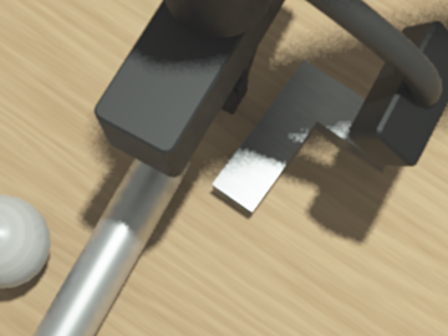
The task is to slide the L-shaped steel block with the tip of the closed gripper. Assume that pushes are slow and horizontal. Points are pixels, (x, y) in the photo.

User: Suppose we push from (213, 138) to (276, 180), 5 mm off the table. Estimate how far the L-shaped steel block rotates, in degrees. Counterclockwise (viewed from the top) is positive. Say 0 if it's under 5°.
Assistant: 32
